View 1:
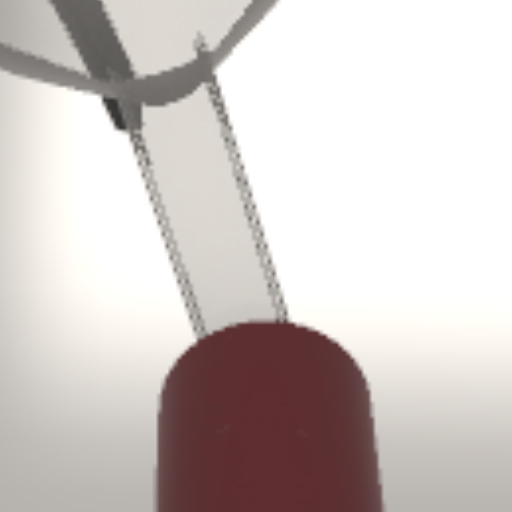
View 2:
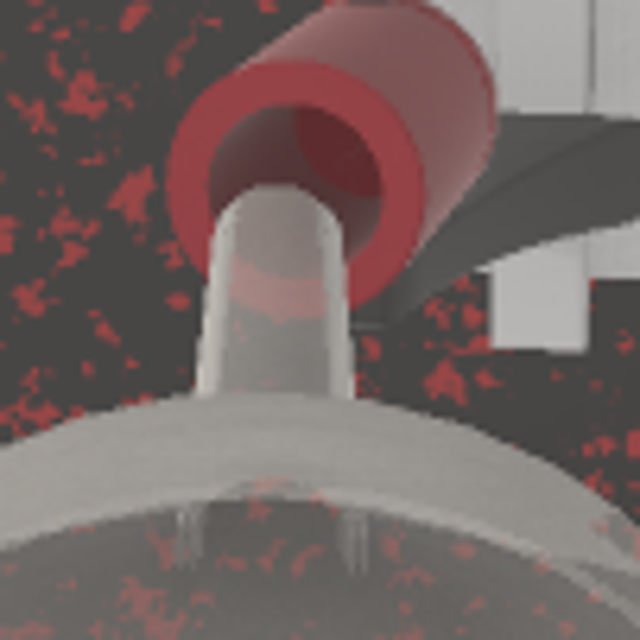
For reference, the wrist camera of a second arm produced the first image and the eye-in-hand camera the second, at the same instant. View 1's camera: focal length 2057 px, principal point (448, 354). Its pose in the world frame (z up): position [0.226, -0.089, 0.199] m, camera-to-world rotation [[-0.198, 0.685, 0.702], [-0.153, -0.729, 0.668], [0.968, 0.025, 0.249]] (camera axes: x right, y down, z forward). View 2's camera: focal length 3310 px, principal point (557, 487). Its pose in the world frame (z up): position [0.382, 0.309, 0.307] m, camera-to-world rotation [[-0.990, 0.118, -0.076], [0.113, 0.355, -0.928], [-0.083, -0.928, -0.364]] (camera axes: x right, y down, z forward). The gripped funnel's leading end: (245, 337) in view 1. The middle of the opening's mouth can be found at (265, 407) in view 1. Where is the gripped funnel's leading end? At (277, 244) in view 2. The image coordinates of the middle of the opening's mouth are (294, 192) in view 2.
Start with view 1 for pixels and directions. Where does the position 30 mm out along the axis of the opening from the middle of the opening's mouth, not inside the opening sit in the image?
(259, 259)
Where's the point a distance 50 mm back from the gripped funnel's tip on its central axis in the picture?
(157, 59)
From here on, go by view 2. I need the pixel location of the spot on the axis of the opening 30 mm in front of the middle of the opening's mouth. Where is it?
(209, 272)
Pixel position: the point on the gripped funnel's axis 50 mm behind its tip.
(271, 561)
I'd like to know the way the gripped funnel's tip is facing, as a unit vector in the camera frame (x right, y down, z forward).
[-0.07, -0.47, 0.88]
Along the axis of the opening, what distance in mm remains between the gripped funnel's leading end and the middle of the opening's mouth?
11.6 mm
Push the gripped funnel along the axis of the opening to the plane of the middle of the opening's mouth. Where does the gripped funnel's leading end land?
(308, 214)
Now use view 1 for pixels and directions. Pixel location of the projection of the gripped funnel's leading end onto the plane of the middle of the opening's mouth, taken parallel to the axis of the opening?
(247, 399)
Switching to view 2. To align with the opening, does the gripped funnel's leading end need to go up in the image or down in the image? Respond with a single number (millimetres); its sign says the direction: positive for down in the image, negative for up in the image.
-1.8
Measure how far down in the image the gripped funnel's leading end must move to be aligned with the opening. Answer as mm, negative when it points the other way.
-1.8
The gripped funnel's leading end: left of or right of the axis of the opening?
right
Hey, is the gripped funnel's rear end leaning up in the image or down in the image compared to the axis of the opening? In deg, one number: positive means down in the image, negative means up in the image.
12
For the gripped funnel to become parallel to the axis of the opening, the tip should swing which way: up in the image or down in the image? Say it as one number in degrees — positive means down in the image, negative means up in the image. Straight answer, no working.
12
